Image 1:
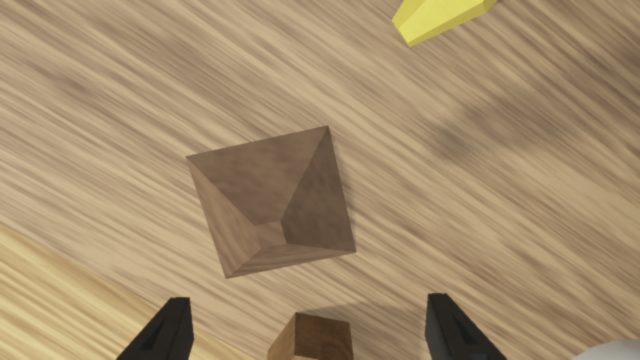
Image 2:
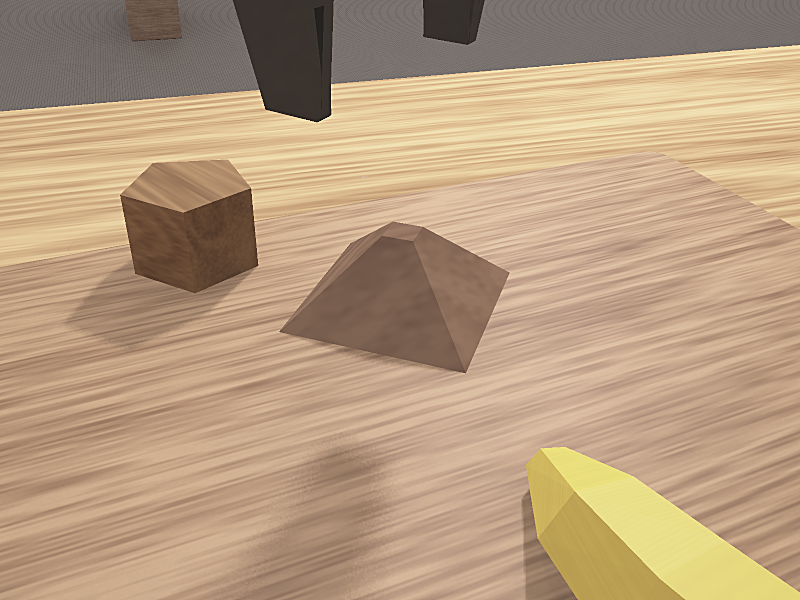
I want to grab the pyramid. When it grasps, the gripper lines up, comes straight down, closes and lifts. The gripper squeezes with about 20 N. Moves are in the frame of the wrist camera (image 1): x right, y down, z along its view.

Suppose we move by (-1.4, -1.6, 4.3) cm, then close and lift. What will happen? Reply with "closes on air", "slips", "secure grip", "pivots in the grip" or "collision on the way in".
closes on air
